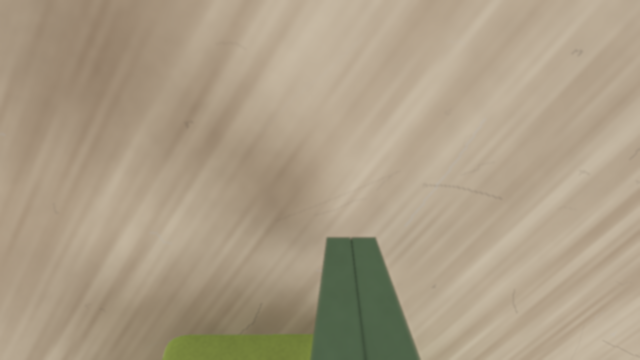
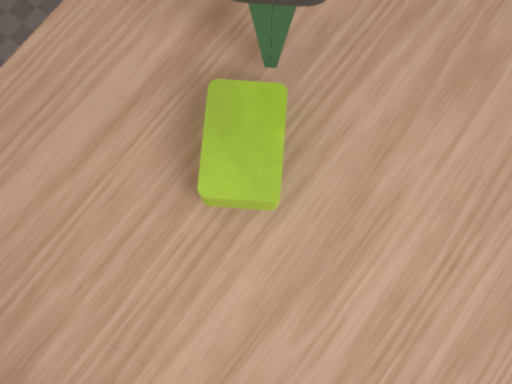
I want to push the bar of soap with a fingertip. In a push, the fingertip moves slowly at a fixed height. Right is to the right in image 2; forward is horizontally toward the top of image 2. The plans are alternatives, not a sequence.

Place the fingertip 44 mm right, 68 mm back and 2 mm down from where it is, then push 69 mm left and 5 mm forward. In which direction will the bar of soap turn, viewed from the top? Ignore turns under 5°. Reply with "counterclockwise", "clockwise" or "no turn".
no turn

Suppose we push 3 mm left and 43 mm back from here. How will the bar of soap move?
It slides, and turns clockwise by about 10° (seen from above).

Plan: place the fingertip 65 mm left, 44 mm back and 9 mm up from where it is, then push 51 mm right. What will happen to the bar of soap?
It slides, and turns clockwise by about 30° (seen from above).

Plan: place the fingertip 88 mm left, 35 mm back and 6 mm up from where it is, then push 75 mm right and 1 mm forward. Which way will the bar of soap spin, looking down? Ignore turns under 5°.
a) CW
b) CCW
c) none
a

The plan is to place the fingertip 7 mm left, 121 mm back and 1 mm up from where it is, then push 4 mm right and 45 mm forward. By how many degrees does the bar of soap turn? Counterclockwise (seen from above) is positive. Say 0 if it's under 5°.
15

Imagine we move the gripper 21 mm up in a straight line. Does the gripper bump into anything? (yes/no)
no
